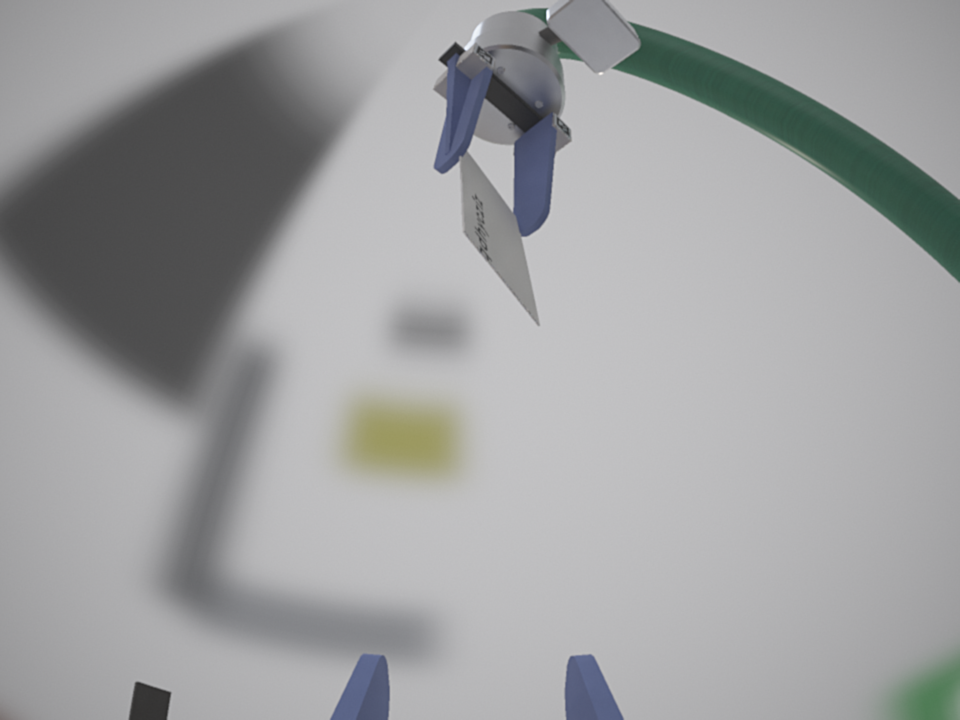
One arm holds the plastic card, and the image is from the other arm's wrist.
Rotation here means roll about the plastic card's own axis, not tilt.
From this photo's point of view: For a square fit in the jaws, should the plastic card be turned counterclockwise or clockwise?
counterclockwise

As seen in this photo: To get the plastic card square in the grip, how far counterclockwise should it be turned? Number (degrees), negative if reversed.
13.9
